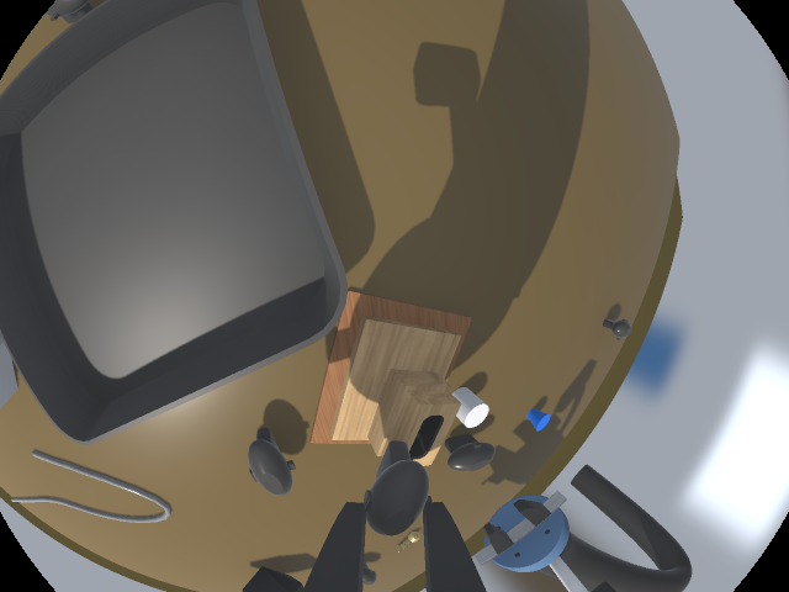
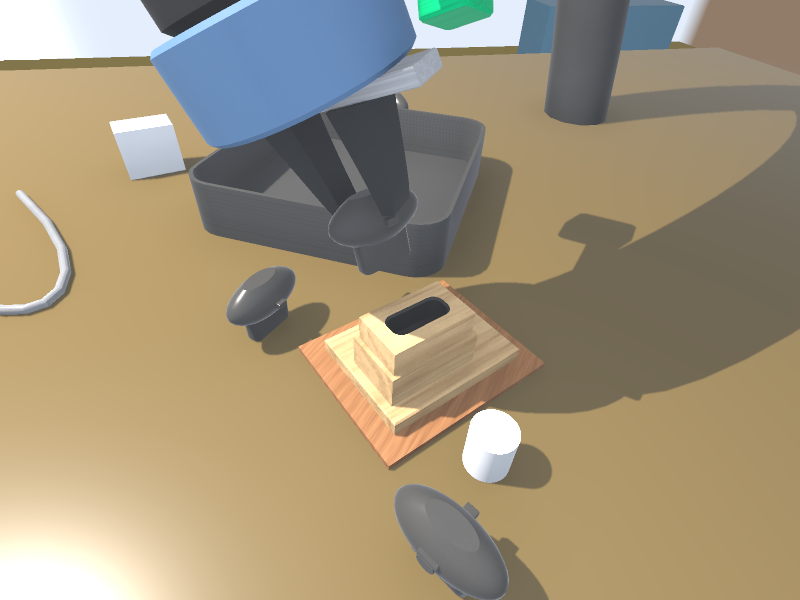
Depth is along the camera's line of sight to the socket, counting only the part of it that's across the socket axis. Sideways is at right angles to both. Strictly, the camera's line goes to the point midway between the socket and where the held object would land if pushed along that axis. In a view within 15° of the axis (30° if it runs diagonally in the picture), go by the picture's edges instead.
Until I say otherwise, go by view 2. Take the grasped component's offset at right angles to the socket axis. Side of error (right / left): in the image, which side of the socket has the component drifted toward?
Left
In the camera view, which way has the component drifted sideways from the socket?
To the left
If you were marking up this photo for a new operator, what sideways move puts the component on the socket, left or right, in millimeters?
Right, 15.4 mm
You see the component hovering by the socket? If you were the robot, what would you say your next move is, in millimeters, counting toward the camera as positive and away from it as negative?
+19.5 mm
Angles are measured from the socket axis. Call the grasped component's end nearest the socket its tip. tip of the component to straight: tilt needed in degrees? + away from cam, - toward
+12°
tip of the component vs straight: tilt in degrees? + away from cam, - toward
-12°
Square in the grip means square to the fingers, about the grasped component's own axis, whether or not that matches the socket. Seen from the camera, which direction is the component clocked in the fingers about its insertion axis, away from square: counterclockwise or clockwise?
clockwise
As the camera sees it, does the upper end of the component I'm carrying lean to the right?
No
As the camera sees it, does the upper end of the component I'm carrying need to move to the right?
Yes
